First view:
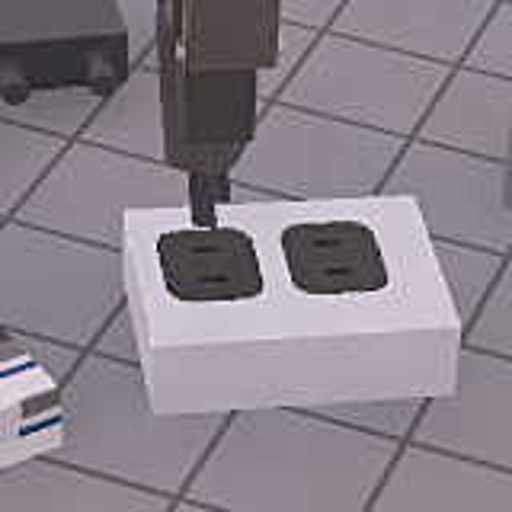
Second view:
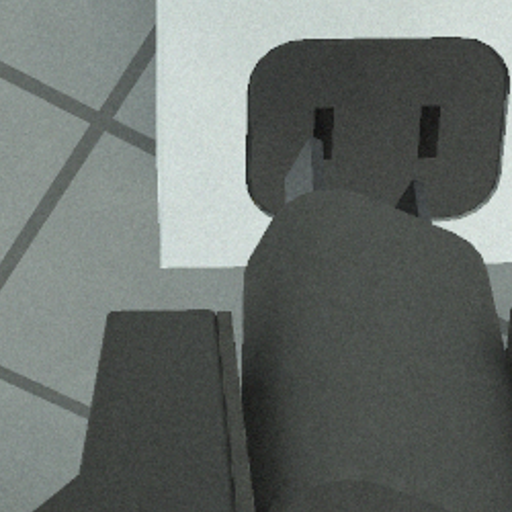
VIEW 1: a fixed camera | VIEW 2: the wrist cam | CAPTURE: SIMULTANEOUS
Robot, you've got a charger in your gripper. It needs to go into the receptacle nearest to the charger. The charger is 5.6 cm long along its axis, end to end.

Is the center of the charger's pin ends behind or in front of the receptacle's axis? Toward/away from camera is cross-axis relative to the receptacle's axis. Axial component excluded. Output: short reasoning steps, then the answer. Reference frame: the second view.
The second view: tip at [354, 179], receptacle at [376, 132]
The first view: tip at [211, 213], receptacle at [209, 264]
Let g be the gap along the axis, d the offset away from the second view's camera, and s the offset to the right in the second view
s ≈ -4.0 mm
In the second view it looks 4.2 mm out along the axis: 0.5 g + 0.86 d + 0.02 s = 4.2
In the first view it looks 12.5 mm out along the axis: 0.81 g - 0.27 d - 0.52 s = 12.5
Solving: g = 12.2 mm, d = -2.1 mm
Final answer: In front
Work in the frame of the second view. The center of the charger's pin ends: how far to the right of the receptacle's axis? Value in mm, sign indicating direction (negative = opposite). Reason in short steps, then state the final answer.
Tip at [354, 179], receptacle at [376, 132]
Gap along the axis ≈ 12.1 mm
Pushed straight in, it lands at [339, 127]
Its miss has a component of 33.5 px to the left
Scale that way ≈ 8.39 px/mm
Offset = 33.5 / 8.39 = 4.0 mm
Final answer: -4.0
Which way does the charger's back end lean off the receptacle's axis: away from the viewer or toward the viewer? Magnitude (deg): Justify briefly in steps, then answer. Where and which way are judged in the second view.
If it were straight, the charger would be seen about 32° from end-on
It's seen about 34° from end-on
Its back end leans 34 - 32 = 2° away from the viewer, so its tip points toward the viewer
Final answer: 2° away
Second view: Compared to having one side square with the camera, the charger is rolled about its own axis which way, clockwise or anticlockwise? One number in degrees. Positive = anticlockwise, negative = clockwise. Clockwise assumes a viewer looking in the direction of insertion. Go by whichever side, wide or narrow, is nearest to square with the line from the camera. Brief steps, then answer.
Across its tip, its midline runs from [297, 155] to [410, 202]
Square to the camera, that would run from [291, 184] to [418, 174]
So it's rolled about 32° clockwise
Final answer: -32
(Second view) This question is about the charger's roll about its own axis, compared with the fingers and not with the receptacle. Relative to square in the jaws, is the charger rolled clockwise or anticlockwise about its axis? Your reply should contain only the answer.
Clockwise
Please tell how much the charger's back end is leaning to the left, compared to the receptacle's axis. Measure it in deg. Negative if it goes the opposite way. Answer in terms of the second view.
+6
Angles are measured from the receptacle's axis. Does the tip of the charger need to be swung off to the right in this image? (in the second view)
No.
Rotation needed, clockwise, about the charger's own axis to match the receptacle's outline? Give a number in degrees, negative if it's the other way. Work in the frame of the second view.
-24
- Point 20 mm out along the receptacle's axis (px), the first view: [211, 197]
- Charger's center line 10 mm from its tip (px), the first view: [209, 178]
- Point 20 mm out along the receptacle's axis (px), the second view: [406, 222]
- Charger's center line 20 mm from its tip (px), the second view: [365, 292]
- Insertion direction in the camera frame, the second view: [-0.02, -0.38, 0.92]
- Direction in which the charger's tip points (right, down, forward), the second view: [0.07, -0.44, 0.90]
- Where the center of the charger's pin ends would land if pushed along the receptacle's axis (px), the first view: [210, 253]
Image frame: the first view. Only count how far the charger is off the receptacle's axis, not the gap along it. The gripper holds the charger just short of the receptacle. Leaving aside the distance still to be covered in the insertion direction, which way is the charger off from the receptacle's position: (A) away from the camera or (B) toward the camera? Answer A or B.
A
